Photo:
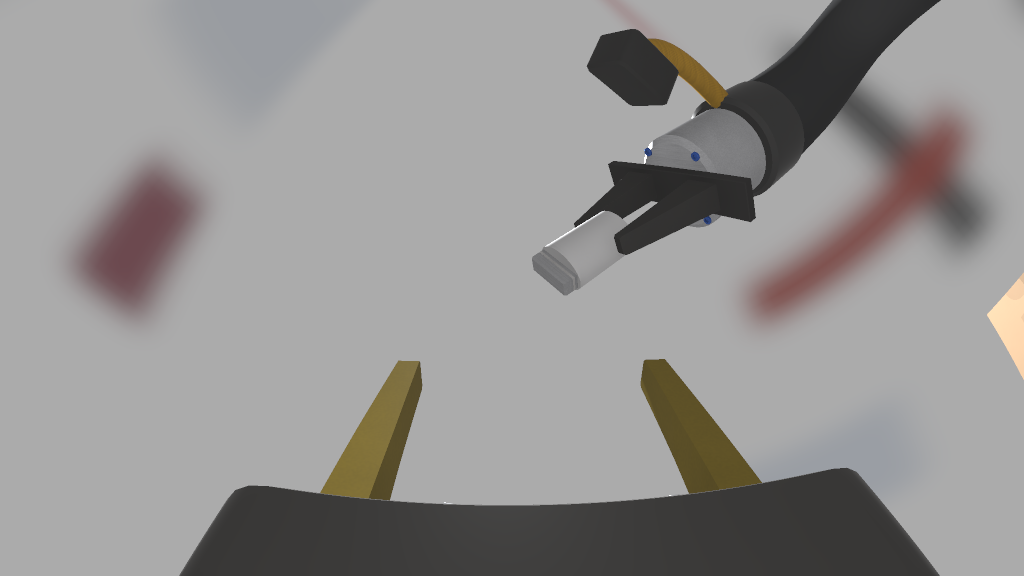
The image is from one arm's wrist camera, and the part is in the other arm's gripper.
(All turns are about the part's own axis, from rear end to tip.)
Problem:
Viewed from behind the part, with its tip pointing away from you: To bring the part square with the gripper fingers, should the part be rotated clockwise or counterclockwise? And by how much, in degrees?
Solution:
clockwise, 20°
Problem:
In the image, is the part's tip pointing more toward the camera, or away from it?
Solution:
toward
